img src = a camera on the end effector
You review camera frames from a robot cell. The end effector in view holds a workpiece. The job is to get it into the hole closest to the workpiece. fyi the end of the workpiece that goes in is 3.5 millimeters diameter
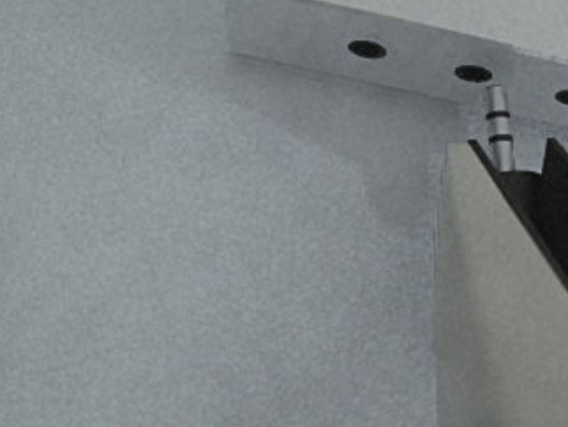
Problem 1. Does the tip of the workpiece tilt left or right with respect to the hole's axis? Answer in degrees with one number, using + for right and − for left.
-13
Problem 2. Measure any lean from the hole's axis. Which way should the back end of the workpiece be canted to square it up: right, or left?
It should be canted left.
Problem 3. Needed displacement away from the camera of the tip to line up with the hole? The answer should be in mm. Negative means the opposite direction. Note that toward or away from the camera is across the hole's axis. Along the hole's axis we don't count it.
3
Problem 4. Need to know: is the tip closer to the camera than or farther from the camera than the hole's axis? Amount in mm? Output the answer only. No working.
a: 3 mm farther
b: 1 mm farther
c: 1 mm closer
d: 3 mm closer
d
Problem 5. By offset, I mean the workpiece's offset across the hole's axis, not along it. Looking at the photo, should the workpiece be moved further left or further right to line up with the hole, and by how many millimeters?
Further left, 3 mm
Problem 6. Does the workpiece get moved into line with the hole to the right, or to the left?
left
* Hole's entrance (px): [473, 73]
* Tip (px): [494, 87]
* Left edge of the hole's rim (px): [460, 72]
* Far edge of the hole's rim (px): [472, 79]
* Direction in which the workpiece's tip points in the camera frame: [0.00, -0.93, 0.37]
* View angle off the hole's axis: 65°
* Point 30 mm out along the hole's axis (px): [443, 269]
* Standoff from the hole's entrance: 3 mm
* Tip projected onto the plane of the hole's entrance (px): [496, 68]
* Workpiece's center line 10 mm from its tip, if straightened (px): [486, 152]
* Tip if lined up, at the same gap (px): [470, 92]
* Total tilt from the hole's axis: 14°
